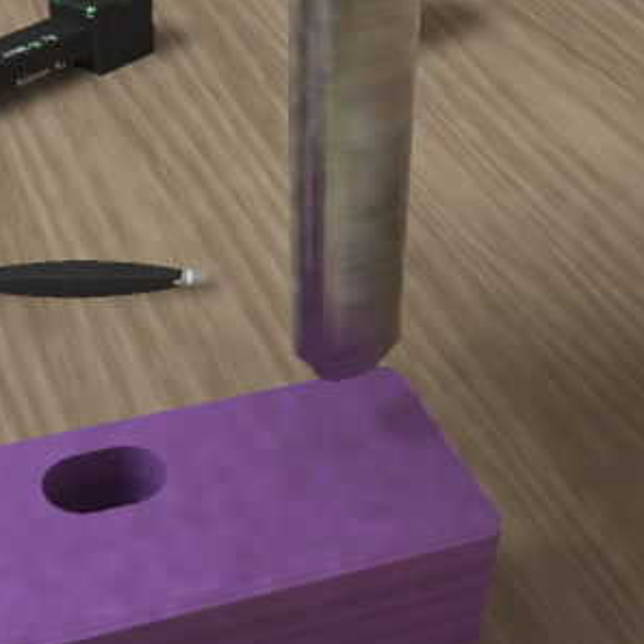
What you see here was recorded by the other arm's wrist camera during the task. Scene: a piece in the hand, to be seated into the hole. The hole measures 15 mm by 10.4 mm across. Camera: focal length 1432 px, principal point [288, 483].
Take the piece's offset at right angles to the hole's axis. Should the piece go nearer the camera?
Yes
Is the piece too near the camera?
No
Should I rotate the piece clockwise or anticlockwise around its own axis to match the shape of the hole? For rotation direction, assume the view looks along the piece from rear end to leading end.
clockwise
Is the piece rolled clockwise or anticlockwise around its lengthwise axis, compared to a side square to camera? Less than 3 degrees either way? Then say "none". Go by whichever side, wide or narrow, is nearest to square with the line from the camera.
anticlockwise
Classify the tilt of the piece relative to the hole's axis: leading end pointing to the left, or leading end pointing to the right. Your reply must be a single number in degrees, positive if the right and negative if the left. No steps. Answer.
+3
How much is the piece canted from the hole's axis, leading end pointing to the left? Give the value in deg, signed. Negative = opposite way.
-3
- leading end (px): [344, 364]
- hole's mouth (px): [104, 478]
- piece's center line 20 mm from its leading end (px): [348, 220]
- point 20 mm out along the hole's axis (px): [95, 343]
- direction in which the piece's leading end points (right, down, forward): [0.00, 0.74, 0.67]
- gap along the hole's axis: 9.2 mm
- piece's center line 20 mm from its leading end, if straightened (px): [356, 221]
